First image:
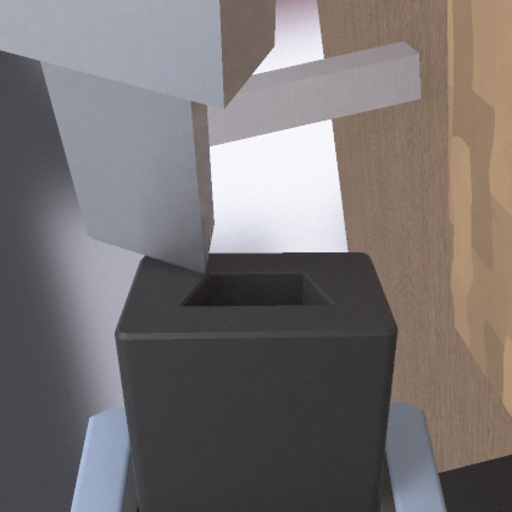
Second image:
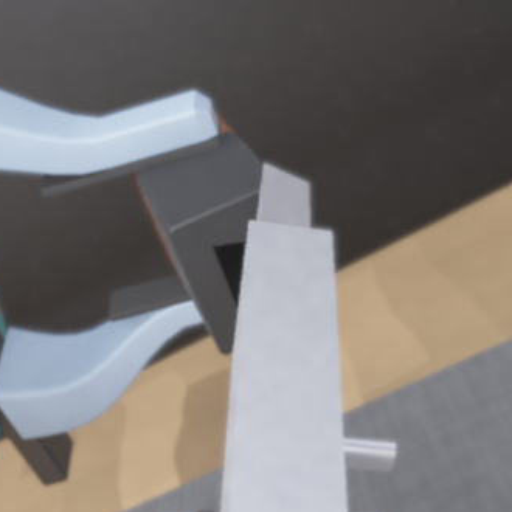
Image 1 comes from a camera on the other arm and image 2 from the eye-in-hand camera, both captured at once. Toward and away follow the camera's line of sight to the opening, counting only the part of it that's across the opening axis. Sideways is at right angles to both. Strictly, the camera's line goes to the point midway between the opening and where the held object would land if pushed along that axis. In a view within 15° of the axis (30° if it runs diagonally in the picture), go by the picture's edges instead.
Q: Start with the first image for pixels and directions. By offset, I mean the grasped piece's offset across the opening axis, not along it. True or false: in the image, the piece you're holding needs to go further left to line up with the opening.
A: False

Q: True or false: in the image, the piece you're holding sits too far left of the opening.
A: True

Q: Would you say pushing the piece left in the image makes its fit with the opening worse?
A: Yes

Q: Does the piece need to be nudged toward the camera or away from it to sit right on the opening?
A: Toward it

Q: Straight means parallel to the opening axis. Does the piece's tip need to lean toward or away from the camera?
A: It needs to lean toward the camera.

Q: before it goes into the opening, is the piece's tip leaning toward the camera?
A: no

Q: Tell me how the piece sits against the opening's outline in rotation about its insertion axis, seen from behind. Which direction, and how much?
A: Clockwise, 23.3 degrees

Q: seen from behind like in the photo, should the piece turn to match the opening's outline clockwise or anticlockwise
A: anticlockwise
